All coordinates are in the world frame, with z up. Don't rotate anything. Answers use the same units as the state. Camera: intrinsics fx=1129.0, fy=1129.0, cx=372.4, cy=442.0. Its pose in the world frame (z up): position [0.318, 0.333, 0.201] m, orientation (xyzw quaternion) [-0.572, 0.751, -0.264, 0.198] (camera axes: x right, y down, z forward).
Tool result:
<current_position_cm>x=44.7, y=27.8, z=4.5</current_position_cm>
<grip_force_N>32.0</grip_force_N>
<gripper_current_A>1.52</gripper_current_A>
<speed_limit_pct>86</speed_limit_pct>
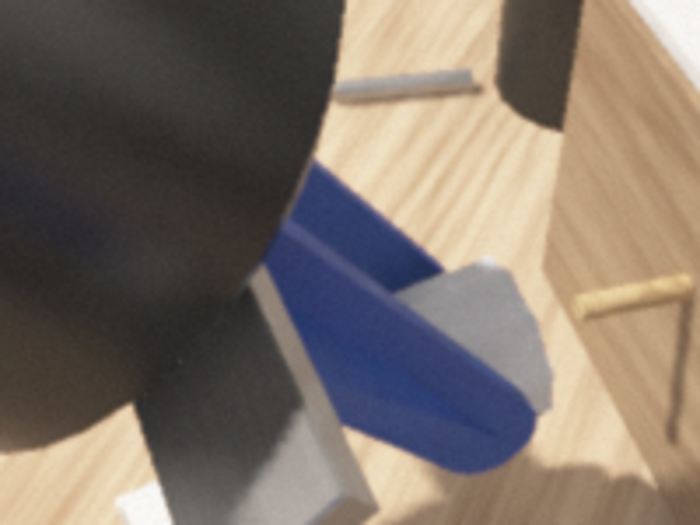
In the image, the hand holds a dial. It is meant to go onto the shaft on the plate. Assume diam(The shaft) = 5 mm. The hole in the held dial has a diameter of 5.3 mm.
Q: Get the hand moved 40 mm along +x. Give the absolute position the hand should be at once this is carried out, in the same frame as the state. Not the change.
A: x=48.7, y=27.8, z=4.5
